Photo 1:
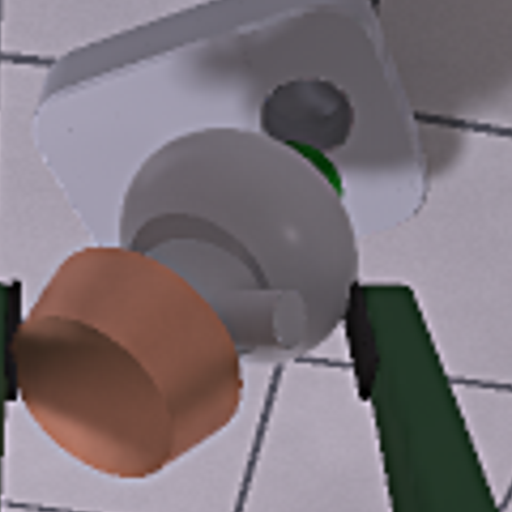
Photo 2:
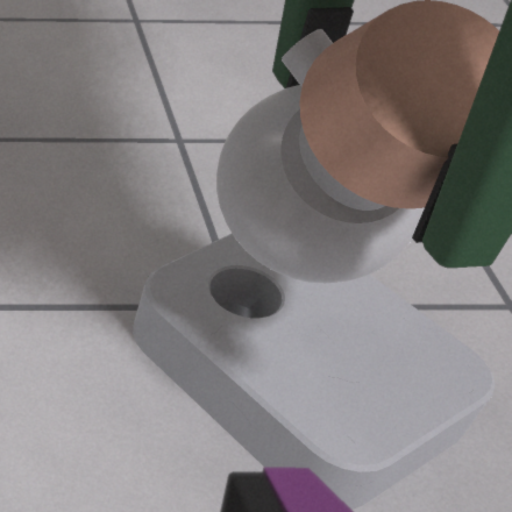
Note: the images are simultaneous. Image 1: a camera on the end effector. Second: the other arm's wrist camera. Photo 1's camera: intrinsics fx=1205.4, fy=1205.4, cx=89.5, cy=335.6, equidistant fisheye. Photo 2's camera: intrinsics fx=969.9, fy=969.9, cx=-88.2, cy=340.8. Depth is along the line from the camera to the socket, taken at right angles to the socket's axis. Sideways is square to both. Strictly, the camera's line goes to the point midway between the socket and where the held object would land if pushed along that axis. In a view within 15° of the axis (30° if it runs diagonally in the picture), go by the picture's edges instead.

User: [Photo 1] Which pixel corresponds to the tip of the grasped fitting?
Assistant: (303, 180)
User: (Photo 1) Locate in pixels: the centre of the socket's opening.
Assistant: (307, 118)
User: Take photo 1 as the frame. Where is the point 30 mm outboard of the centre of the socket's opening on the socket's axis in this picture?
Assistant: (314, 244)
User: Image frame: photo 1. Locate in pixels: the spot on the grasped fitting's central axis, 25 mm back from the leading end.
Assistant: (212, 273)
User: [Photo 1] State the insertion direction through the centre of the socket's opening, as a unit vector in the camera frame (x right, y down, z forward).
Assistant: [0.11, -0.69, 0.72]
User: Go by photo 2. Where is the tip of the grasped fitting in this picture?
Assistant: (271, 226)
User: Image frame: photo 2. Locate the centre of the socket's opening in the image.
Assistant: (246, 291)
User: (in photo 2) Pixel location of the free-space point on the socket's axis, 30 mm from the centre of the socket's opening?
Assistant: (296, 163)
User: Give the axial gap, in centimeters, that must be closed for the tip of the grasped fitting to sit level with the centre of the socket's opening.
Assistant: 1.73 cm
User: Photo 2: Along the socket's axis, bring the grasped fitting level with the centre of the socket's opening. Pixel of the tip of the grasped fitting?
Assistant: (244, 295)
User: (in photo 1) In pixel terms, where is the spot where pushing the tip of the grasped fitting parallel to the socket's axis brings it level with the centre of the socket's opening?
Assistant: (299, 113)
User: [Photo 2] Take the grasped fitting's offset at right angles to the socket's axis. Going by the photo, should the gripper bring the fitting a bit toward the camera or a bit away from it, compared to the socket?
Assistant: A bit away from the camera, 1.5 mm.
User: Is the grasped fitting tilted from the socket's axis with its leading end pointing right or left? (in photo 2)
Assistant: left
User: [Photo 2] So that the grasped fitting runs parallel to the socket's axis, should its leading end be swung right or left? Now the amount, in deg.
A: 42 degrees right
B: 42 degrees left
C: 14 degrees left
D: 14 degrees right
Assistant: D
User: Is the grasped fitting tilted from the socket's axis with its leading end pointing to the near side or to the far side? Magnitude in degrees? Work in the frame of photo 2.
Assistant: far side, 25 degrees
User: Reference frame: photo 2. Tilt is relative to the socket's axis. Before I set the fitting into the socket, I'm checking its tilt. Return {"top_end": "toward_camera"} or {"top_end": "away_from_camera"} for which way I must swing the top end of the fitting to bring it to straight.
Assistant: {"top_end": "away_from_camera"}
